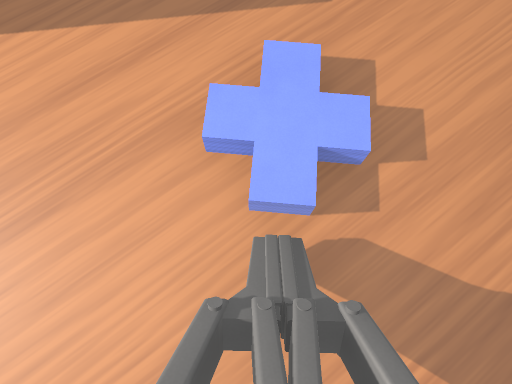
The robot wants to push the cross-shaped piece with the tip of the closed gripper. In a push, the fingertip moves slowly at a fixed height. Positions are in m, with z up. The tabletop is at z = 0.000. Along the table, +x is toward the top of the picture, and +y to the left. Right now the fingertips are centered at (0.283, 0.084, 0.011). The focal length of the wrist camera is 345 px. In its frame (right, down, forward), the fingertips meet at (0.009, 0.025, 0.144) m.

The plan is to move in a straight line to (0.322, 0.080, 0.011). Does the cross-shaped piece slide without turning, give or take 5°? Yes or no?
Yes
